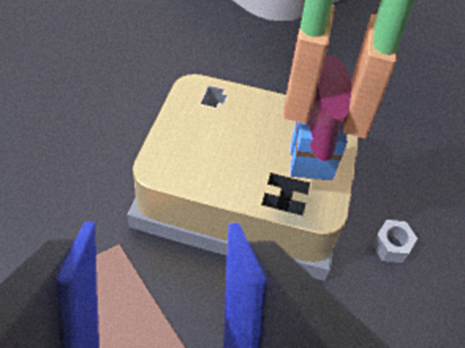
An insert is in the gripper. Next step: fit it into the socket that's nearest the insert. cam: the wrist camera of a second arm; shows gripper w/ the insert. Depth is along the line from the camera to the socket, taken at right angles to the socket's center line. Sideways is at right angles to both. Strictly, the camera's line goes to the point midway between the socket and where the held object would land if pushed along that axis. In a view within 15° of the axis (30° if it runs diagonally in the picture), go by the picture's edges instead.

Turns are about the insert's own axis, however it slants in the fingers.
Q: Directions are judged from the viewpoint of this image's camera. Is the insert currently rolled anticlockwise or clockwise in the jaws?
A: Anticlockwise
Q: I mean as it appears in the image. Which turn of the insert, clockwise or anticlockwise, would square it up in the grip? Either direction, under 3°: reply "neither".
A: Clockwise
